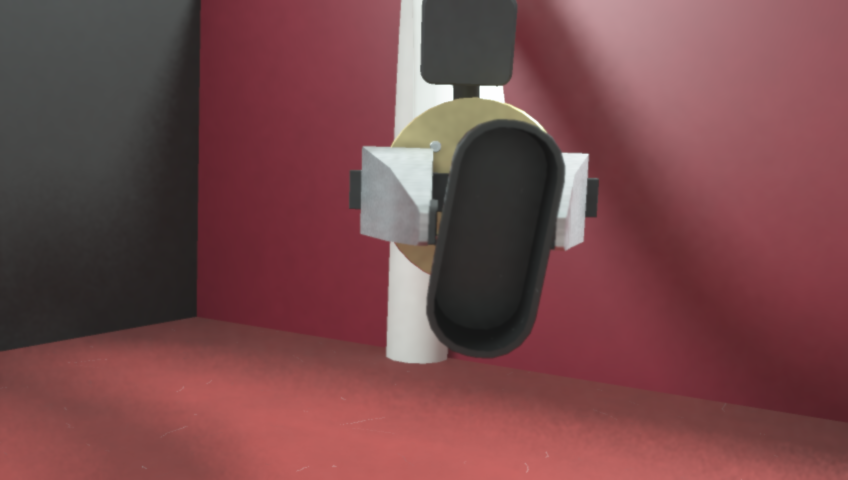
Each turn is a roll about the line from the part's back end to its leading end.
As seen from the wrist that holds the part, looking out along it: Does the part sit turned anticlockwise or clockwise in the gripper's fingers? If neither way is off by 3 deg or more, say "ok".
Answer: Anticlockwise
